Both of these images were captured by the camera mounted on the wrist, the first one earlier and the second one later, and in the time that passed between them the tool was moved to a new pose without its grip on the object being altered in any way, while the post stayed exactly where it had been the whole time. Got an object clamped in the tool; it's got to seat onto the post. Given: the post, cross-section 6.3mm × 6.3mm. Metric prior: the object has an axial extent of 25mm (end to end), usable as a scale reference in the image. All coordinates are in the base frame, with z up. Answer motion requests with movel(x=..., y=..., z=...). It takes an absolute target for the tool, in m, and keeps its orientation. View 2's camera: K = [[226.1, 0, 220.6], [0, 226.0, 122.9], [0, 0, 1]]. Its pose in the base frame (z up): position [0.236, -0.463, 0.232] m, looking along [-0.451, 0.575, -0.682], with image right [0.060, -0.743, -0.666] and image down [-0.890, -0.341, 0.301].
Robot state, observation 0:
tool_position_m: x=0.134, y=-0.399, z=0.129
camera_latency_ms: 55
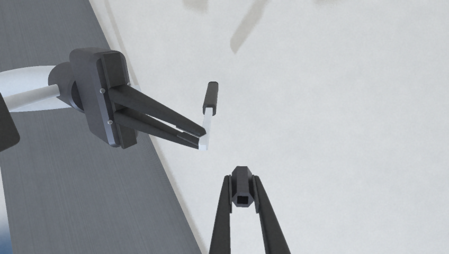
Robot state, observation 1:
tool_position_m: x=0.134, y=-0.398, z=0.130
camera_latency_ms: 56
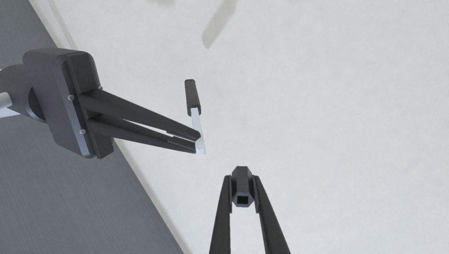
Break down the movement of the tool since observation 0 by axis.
x=0.000, y=0.001, z=0.001
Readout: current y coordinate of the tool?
-0.398 m
